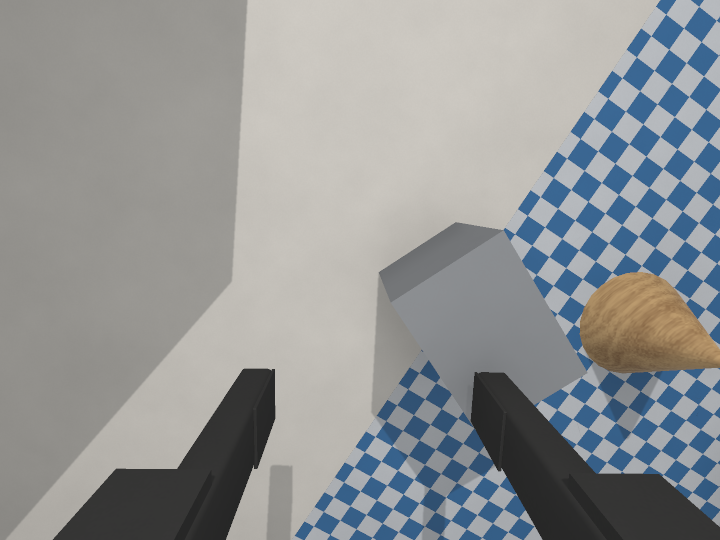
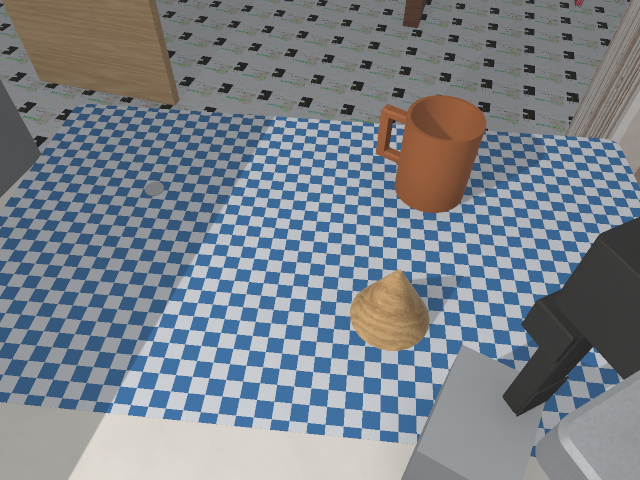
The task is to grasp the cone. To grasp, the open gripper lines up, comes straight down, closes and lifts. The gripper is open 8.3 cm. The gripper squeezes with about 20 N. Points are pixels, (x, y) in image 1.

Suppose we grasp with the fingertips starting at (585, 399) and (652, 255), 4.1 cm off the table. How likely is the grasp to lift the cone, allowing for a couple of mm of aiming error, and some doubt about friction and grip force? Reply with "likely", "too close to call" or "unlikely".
unlikely
